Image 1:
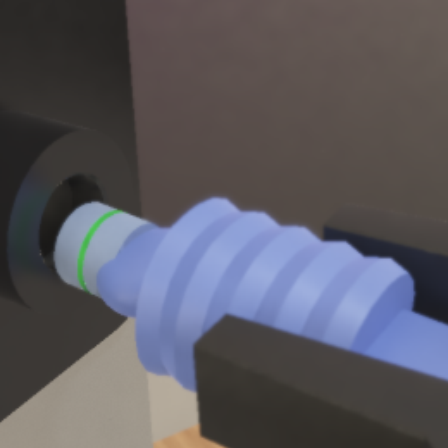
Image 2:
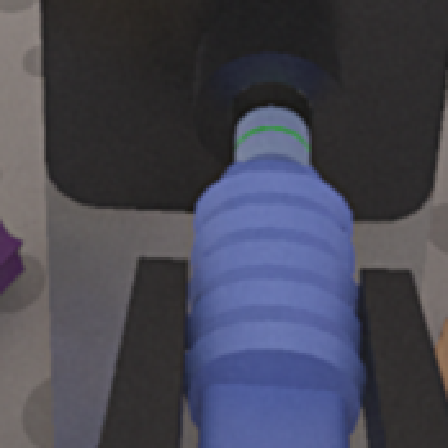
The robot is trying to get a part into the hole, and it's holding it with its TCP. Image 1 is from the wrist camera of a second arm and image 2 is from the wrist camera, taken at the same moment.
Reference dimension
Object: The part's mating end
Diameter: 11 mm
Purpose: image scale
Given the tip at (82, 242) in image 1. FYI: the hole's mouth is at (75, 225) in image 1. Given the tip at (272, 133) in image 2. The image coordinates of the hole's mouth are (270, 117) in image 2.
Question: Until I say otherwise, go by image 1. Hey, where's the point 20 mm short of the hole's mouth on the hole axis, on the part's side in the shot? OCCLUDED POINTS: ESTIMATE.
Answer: (208, 267)
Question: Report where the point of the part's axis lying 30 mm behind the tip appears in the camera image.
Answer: (286, 327)
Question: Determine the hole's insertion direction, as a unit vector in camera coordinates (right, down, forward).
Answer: [-0.85, -0.30, 0.43]
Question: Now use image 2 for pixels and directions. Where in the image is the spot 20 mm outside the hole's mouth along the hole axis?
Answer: (274, 223)
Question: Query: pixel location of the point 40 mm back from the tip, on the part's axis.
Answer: (273, 398)
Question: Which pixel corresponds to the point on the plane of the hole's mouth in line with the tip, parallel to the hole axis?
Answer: (272, 130)
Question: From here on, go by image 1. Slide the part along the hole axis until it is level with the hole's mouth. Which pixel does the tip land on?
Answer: (79, 241)
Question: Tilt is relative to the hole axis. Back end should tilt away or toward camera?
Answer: toward
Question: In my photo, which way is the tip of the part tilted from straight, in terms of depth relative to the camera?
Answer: Toward the camera
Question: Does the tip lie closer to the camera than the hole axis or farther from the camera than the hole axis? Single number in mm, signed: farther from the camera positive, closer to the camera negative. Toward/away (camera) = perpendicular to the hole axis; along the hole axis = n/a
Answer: +1.7
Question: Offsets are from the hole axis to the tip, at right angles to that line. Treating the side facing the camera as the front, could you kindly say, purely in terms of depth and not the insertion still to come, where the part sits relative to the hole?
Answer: Behind it
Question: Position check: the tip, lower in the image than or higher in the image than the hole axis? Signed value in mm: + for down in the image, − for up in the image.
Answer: +1.9
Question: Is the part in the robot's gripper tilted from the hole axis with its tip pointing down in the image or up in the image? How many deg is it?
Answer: Up, 4°
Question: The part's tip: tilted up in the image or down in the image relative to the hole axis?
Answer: Up
